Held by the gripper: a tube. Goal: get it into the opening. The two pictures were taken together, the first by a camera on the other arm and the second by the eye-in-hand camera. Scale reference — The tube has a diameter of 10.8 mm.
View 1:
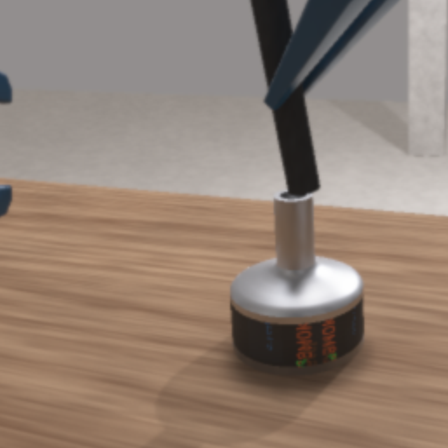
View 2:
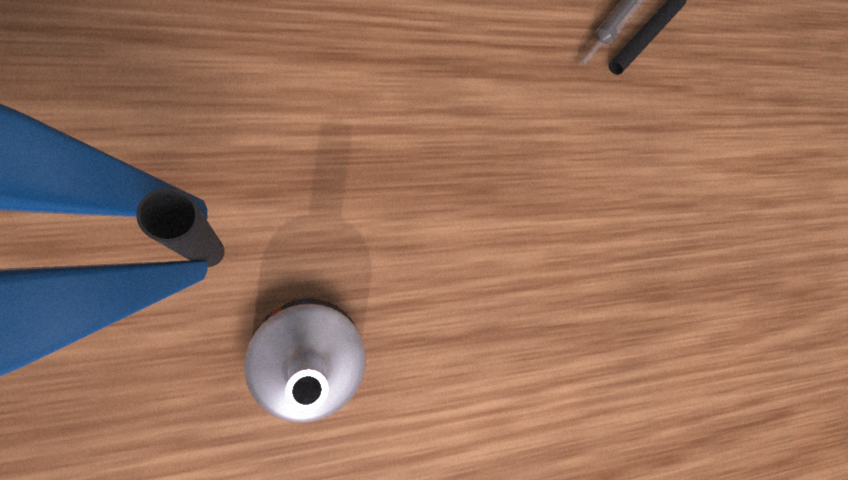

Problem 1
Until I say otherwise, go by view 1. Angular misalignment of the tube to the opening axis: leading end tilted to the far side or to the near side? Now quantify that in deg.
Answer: 4 degrees to the far side
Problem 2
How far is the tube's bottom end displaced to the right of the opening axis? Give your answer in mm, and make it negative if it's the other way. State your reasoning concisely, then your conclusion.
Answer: Leading end at (304, 189), opening at (293, 194)
Gap along the axis ≈ 23.2 mm
Pushed straight in, it lands at (306, 255)
Its miss has a component of 10.9 px right
Scale that way ≈ 2.63 px/mm
Offset = 10.9 / 2.63 = 4.1 mm
Answer: 4.1
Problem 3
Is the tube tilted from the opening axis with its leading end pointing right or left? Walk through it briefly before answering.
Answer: Leading end at (304, 189)
50 mm back along its center line: (275, 36)
If it were straight, that would be at (298, 33)
The difference has a component of 23.2 px left
At about 3.29 px/mm, that's 23.2 / 3.29 = 7.1 mm
Its back end leans asin(7.1 / 50) = 8° that way, so its leading end points right
Answer: Right
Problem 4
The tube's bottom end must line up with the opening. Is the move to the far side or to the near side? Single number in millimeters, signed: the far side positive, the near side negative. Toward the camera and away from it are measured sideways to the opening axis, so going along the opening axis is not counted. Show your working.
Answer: View 1: leading end at (304, 189), opening at (293, 194)
View 2: leading end at (207, 251), opening at (307, 390)
Let g be the gap along the axis, d the offset away from view 1's camera, and s the offset to the right in view 1
s ≈ 4.1 mm
In view 1 it looks 1.7 mm out along the axis: 0.95 g + 0.31 d = 1.7
In view 2 it looks -47.8 mm out along the axis: 0.31 g + 0.85 d + 0.42 s = -47.8
Solving: g = 23.6 mm, d = -66.9 mm
Answer: 66.9
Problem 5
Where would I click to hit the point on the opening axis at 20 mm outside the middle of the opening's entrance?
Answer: (291, 149)
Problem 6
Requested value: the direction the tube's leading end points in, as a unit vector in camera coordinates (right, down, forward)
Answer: [0.16, 0.94, 0.31]
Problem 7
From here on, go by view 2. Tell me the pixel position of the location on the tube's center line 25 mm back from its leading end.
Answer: (198, 242)
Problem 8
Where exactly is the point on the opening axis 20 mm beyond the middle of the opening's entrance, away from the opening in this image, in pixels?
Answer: (307, 408)
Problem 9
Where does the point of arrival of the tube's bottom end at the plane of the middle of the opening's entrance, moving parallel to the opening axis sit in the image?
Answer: (220, 250)
